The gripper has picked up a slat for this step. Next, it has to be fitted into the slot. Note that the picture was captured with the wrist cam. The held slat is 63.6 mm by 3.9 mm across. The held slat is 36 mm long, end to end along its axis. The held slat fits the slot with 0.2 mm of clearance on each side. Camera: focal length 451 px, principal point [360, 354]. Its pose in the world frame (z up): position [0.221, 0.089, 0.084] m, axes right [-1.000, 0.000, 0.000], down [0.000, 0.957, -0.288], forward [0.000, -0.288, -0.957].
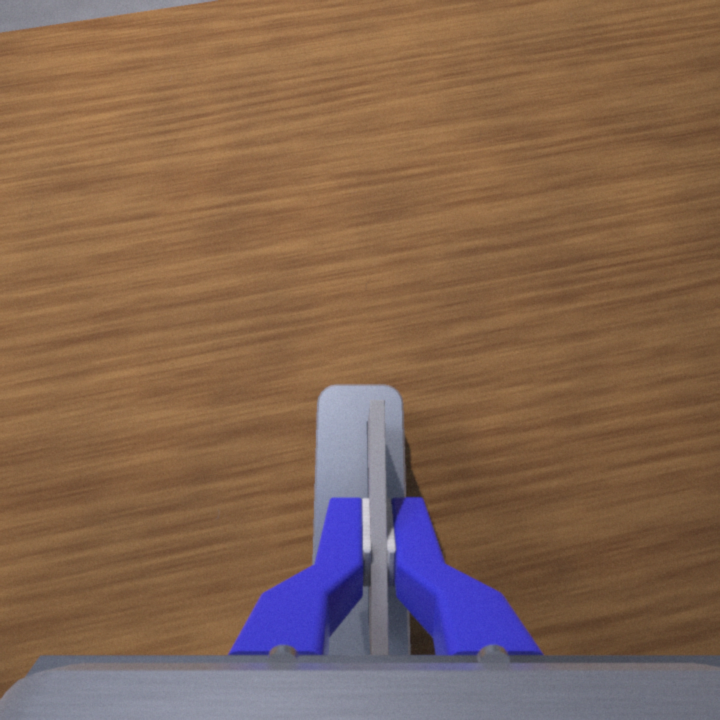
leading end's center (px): [374, 518]
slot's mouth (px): [374, 517]
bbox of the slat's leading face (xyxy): [368, 419, 382, 630]
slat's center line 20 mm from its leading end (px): [376, 522]
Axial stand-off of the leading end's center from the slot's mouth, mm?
Hard to tell when looking along the axis: roughly 4 to 21 mm. A look from the side would settle it.
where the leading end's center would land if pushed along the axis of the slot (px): [374, 517]
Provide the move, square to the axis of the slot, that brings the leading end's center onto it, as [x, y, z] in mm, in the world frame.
[-0.2, 0.0, 0.0]
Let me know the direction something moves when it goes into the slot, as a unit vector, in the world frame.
[0.00, 0.00, -1.00]
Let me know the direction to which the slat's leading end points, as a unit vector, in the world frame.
[0.00, 0.00, -1.00]
